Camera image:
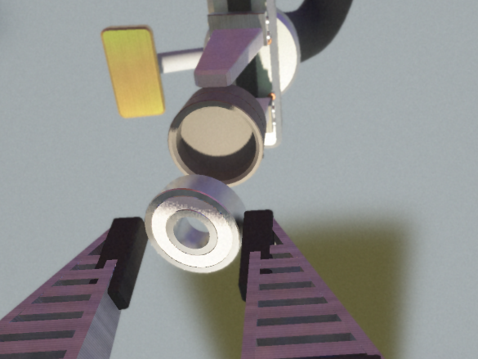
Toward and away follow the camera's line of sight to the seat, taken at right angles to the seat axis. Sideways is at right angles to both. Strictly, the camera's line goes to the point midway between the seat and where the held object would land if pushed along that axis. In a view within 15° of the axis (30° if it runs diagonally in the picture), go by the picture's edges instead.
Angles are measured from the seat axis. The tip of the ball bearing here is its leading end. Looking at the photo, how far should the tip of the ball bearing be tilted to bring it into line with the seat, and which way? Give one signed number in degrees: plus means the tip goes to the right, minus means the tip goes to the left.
-9.9°

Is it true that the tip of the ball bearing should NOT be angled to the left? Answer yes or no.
no

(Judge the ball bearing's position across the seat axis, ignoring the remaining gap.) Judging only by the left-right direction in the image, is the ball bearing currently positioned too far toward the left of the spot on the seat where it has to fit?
No

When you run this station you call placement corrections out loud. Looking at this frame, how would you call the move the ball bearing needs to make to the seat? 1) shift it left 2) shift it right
1

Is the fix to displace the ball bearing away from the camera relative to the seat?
No

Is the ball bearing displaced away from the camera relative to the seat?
Yes
